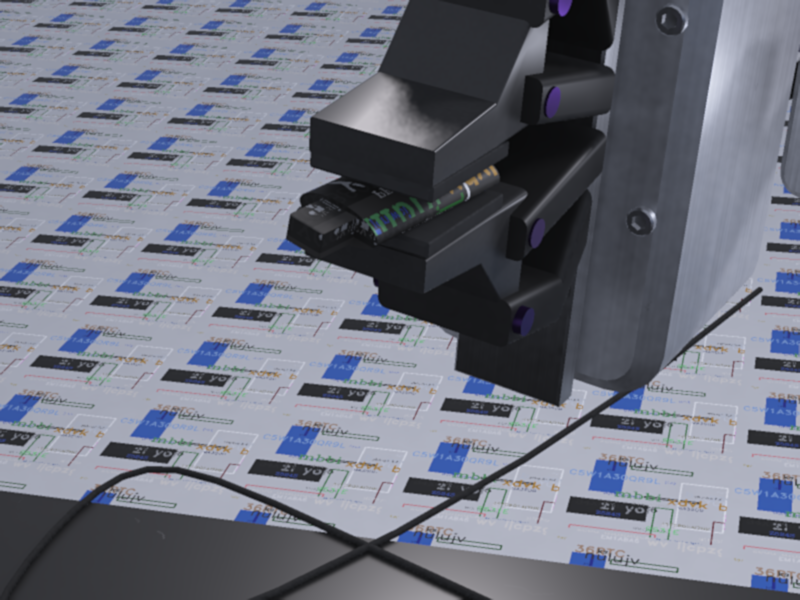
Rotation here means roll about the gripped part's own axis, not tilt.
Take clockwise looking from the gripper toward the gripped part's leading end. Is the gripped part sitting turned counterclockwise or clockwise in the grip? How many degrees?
Counterclockwise, 9°

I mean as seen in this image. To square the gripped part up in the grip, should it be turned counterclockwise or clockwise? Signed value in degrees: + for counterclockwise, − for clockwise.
9

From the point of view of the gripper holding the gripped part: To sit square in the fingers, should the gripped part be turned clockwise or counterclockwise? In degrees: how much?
Clockwise, 9°
